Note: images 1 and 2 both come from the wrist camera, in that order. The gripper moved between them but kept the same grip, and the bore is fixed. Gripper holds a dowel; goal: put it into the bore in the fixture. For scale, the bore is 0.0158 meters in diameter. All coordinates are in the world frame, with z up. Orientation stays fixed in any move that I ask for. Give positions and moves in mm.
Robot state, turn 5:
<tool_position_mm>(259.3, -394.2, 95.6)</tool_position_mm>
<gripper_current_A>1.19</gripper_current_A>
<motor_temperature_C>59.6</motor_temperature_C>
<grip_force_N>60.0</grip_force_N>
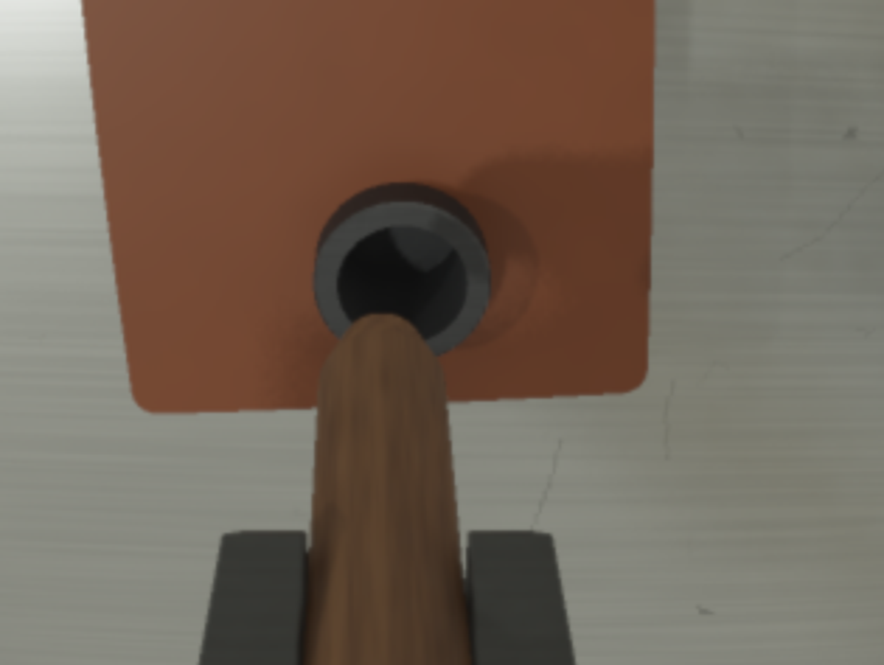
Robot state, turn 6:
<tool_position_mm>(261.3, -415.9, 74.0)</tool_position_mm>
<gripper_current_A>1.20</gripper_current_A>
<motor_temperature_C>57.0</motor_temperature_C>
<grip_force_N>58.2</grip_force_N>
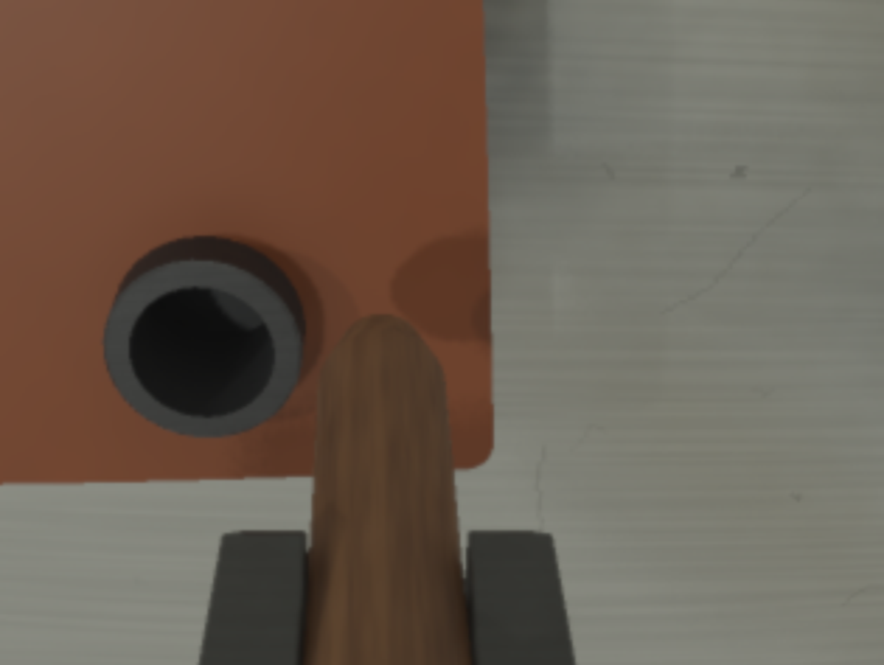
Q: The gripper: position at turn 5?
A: (259.3, -394.2, 95.6)
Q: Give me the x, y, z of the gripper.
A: (261.3, -415.9, 74.0)
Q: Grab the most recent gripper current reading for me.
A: 1.20 A
